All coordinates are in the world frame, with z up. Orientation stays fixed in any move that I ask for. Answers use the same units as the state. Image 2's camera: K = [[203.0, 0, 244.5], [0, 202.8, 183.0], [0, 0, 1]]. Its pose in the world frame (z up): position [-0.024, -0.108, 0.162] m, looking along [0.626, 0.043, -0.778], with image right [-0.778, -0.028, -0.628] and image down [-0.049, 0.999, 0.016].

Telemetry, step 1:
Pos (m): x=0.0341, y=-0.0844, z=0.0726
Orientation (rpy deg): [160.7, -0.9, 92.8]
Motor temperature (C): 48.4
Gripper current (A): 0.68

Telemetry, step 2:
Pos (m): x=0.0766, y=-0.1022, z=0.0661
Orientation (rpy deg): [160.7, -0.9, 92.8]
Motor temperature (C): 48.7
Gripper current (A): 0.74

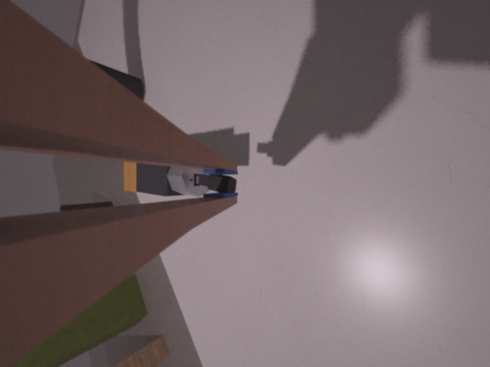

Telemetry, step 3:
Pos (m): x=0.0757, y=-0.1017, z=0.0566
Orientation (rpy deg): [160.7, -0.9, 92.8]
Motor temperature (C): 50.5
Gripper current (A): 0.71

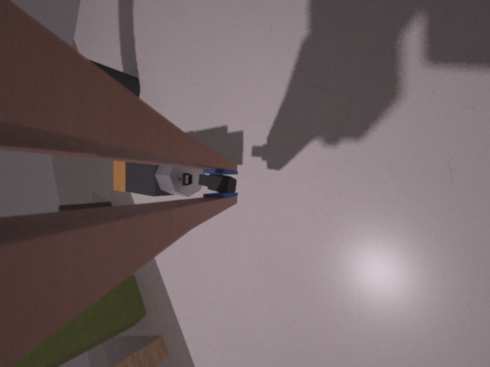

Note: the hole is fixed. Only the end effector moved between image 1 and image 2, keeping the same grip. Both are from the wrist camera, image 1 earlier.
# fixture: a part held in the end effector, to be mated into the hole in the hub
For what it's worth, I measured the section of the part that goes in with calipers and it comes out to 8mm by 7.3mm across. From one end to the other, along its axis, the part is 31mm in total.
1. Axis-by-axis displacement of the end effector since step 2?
x=-0.0009, y=0.0005, z=-0.0095
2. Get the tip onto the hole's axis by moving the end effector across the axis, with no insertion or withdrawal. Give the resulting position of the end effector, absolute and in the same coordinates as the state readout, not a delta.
x=0.0757, y=-0.1013, z=0.0623
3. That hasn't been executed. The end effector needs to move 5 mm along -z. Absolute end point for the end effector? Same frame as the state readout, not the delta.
x=0.0757, y=-0.1017, z=0.0516
